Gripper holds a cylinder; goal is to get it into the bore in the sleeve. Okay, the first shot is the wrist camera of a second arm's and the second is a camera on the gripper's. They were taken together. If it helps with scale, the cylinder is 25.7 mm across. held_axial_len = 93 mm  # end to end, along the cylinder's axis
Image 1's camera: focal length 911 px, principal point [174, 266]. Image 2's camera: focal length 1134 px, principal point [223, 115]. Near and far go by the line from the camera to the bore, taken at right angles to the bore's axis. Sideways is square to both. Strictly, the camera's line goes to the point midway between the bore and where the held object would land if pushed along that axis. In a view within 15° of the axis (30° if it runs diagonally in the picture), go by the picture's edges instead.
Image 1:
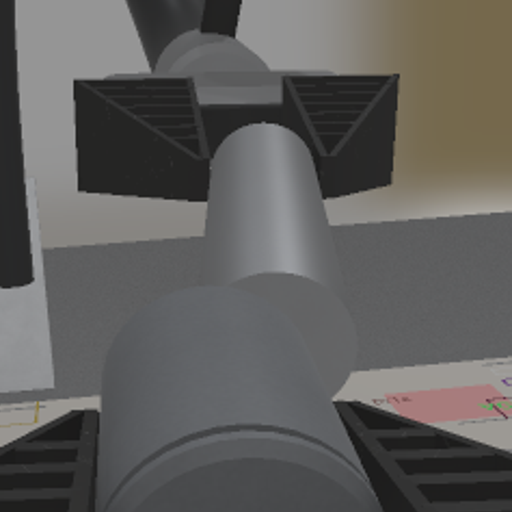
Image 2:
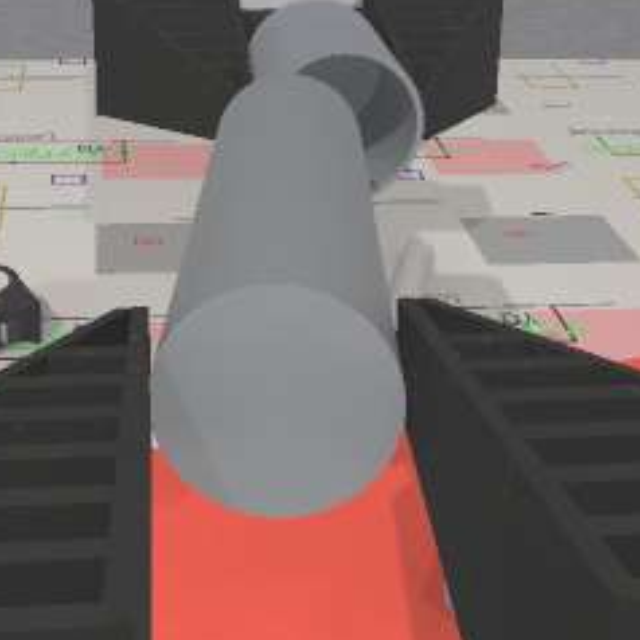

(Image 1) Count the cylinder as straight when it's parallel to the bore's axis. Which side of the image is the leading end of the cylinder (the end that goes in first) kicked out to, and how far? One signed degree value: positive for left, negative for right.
8°
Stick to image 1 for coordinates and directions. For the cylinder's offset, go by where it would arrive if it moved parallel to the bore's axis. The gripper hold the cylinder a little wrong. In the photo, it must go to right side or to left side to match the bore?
Left side
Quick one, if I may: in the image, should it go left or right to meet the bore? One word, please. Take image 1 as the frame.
left
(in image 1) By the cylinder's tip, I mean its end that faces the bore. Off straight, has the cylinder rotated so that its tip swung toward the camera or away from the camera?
Away from the camera
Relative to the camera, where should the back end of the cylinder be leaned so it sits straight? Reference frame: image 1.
Away from the camera
